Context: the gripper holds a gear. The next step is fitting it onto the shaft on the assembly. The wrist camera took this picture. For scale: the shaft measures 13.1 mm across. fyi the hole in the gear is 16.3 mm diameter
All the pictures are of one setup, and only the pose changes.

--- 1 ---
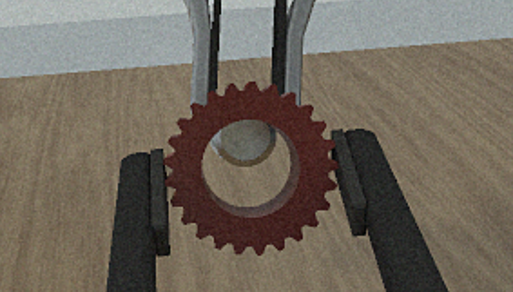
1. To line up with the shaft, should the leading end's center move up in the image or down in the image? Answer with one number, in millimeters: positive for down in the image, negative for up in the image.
-4.6

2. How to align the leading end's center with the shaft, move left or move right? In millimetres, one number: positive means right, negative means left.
0.6

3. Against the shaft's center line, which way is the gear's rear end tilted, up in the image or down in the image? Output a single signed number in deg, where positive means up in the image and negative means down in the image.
0

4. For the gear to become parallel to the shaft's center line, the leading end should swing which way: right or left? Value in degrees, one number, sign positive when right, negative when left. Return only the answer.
0
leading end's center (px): (246, 163)
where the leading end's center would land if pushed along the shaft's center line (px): (242, 158)
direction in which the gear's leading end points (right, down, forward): [0.04, -0.01, 1.00]

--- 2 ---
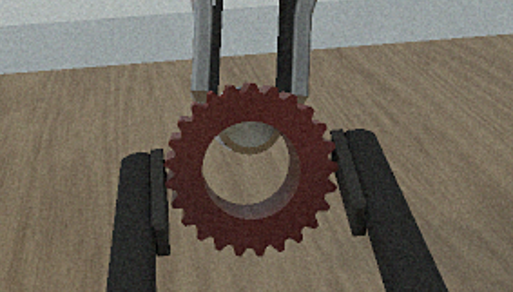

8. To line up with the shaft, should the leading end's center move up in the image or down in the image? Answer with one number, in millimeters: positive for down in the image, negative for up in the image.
-7.3

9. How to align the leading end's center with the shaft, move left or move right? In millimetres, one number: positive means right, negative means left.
1.1

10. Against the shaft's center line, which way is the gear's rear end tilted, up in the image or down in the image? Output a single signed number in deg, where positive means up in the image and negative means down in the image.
-3

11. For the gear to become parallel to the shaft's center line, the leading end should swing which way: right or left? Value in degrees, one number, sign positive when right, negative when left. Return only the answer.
1
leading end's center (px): (245, 160)
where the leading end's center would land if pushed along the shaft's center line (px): (243, 159)
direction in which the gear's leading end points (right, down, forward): [0.02, -0.05, 1.00]

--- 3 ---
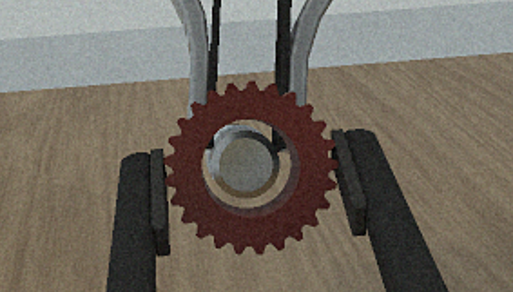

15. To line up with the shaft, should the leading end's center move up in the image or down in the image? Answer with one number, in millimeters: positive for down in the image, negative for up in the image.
0.4

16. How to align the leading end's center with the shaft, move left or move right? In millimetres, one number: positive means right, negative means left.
0.1

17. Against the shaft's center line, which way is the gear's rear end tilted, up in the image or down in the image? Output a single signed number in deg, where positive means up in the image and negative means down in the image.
0

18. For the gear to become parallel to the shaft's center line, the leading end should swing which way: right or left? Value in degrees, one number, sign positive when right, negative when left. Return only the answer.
0
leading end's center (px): (246, 163)
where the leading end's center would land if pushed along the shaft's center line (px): (245, 162)
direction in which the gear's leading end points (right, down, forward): [0.04, 0.01, 1.00]
